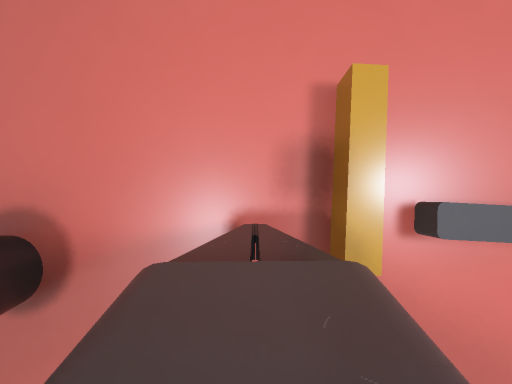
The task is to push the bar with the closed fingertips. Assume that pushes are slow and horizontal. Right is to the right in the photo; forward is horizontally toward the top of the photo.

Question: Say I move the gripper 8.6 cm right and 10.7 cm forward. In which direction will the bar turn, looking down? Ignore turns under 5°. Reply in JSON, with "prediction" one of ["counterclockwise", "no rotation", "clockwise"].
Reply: {"prediction": "clockwise"}

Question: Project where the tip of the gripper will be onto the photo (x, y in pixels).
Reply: (386, 70)
